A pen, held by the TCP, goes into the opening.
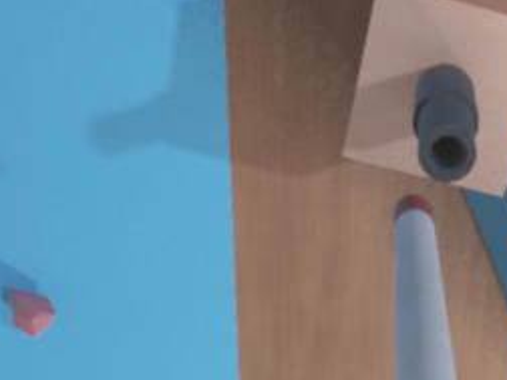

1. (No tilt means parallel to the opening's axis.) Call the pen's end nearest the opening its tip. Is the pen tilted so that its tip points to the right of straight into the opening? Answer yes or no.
no

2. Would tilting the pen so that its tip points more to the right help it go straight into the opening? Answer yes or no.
yes

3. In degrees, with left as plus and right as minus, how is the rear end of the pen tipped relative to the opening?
-2°

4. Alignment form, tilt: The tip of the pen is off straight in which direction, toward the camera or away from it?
The tip is off straight by 5° away from the camera.

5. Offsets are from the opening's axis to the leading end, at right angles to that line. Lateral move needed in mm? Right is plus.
8 mm

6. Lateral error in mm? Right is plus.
-8 mm
